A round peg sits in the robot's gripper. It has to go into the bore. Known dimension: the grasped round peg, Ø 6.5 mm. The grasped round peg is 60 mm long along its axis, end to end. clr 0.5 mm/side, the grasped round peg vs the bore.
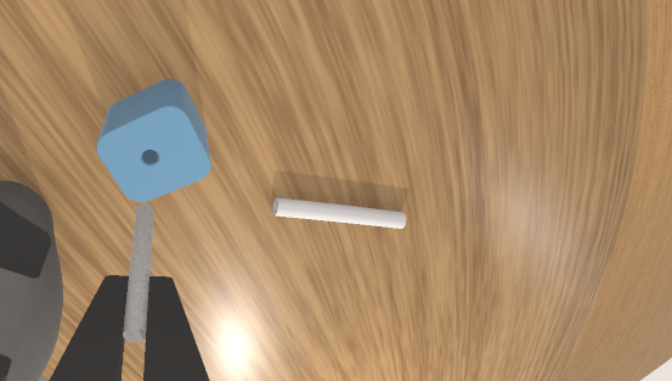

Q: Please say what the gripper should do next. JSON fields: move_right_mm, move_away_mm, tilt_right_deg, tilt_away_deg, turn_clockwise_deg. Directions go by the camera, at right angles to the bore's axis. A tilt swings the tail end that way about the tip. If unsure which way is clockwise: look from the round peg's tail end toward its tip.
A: {"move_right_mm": 0.0, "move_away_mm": -0.1, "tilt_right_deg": 0, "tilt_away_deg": 0, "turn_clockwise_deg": 0}
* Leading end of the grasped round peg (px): (145, 205)
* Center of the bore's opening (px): (149, 157)
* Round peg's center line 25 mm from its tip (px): (141, 249)
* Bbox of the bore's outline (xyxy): [141, 150, 158, 164]
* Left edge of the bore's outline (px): (141, 156)
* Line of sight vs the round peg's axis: 35.8°
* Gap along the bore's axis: 36.0 mm
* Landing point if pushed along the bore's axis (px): (149, 157)
